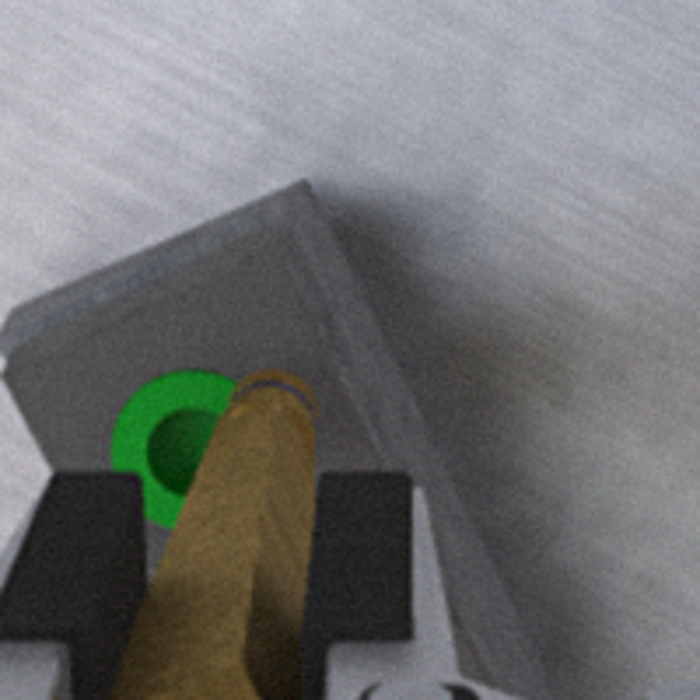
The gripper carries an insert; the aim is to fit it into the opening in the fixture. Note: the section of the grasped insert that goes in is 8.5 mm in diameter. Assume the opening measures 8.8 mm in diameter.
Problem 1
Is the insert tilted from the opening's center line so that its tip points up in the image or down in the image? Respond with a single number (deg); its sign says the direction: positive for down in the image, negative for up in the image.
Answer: -6.4
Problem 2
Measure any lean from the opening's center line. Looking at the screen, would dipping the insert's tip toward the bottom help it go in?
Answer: Yes
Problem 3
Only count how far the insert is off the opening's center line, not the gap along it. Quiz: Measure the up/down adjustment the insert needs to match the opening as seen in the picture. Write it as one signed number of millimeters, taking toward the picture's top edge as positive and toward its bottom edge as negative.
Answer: -4 mm
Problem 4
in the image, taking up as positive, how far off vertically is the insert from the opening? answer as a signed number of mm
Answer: +4 mm
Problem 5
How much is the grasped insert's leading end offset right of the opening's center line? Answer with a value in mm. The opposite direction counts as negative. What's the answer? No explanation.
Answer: 8
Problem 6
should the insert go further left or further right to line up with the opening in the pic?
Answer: further left
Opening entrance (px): (192, 452)
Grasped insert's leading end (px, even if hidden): (272, 411)
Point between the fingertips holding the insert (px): (234, 613)
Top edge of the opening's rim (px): (191, 407)
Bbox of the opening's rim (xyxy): [146, 407, 239, 497]
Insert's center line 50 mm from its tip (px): (235, 615)
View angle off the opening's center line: 12.0°
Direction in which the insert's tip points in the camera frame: [0.00, -0.37, 0.93]
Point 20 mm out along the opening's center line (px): (190, 501)
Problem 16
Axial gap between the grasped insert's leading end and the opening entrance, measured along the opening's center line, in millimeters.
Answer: Hard to tell when looking along the axis: probably 0 to 17 mm. A look from the side would help.
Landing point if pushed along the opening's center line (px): (272, 406)
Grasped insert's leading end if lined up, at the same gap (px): (192, 458)
